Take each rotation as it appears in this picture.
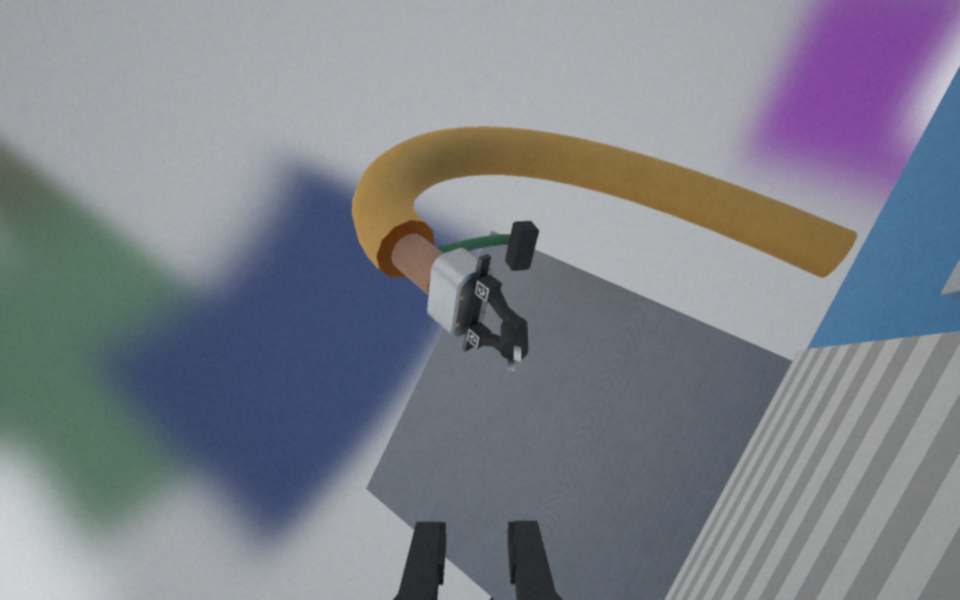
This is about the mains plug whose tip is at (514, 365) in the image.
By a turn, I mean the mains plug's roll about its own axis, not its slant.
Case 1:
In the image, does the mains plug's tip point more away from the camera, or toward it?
toward
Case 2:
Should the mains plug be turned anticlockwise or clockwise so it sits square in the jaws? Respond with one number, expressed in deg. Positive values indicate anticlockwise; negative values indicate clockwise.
13
